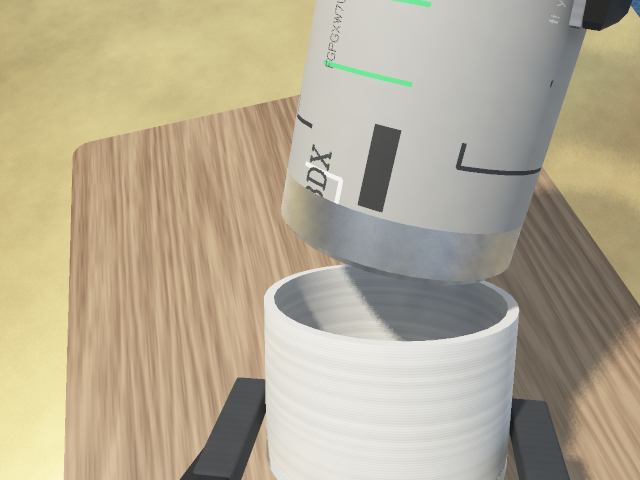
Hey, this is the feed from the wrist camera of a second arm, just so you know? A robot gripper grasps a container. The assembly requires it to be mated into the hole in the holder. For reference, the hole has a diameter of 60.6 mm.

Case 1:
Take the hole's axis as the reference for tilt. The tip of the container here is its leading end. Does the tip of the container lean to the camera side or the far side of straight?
It leans to the far side, by 7°.
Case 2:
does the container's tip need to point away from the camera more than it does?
no
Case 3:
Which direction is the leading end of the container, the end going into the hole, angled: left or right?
left
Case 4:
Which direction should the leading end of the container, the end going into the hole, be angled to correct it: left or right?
right
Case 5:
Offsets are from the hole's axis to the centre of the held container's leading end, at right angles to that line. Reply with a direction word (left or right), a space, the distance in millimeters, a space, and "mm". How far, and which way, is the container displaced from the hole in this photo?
right 1 mm
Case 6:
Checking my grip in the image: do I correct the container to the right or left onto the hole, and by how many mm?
Left, 1 mm
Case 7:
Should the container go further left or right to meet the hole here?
left
